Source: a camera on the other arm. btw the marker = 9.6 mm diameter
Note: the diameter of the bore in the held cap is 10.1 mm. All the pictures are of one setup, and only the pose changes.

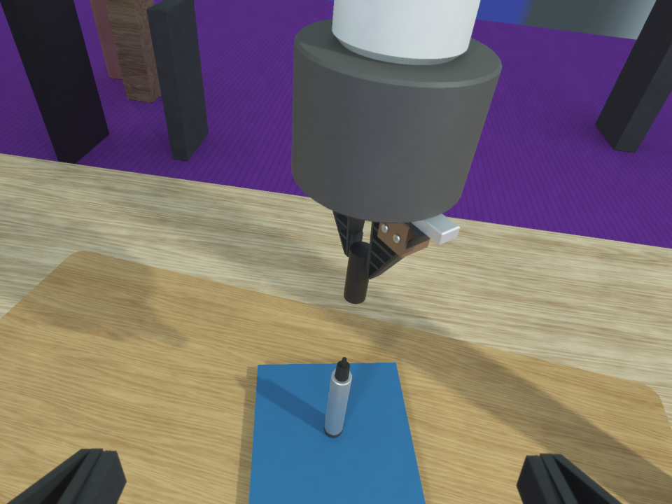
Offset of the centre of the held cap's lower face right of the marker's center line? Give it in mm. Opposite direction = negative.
0.0

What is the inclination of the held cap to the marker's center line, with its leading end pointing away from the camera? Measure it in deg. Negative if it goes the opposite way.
0.0

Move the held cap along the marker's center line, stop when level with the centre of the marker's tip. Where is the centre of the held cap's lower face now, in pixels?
(344, 358)

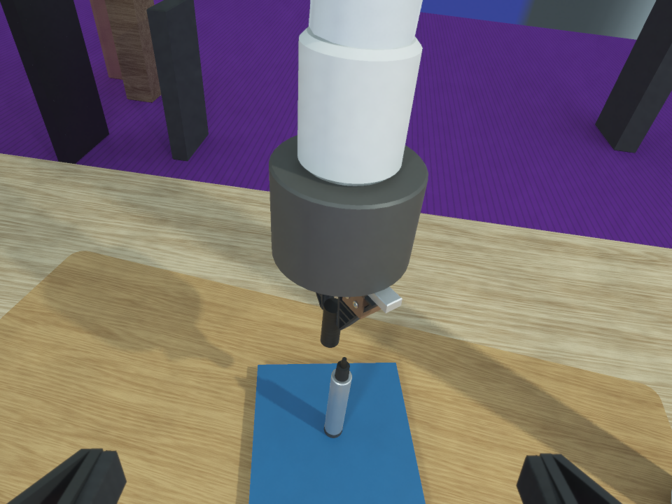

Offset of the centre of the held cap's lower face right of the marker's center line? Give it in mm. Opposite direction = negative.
-11.3

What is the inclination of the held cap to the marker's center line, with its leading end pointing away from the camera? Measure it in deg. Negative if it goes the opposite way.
0.0

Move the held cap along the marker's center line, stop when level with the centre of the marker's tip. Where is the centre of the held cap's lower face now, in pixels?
(329, 340)

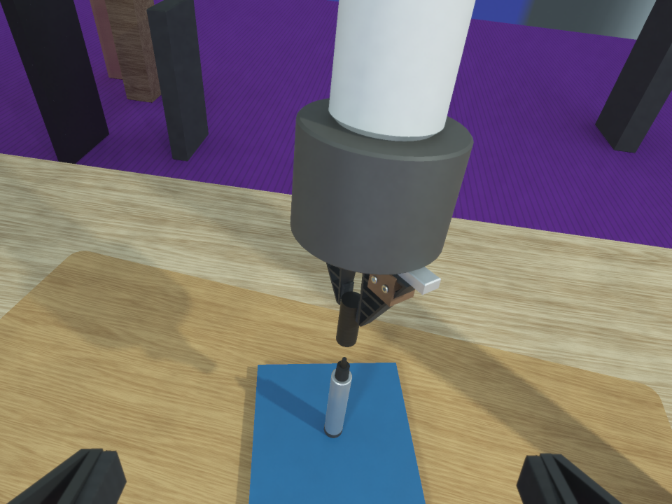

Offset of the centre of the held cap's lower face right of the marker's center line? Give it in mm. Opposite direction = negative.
-0.8

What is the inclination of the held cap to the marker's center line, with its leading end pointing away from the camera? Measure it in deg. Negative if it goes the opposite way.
0.0

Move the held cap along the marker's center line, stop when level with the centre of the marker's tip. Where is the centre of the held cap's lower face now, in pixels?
(342, 364)

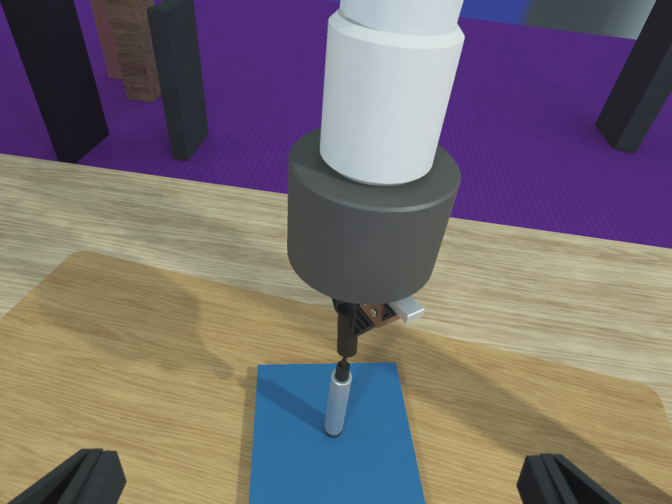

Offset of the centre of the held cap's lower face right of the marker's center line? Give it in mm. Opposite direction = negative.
0.7

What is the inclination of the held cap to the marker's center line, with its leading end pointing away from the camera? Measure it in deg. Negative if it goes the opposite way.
-6.0

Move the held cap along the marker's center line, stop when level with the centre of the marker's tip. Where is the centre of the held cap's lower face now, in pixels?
(345, 360)
